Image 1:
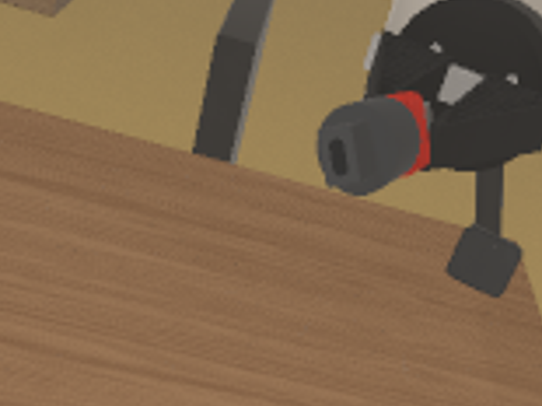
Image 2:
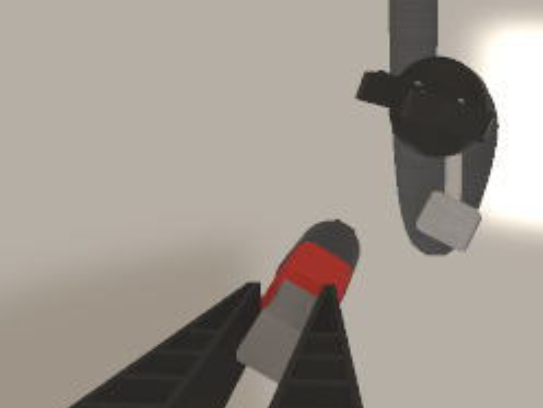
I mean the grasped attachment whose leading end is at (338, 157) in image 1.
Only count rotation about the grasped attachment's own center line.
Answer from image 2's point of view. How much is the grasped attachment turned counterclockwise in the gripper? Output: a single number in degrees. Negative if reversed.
-31
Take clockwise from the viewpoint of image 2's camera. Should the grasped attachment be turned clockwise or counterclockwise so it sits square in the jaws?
Counterclockwise
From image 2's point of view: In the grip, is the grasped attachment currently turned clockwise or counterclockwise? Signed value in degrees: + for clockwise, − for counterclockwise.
31
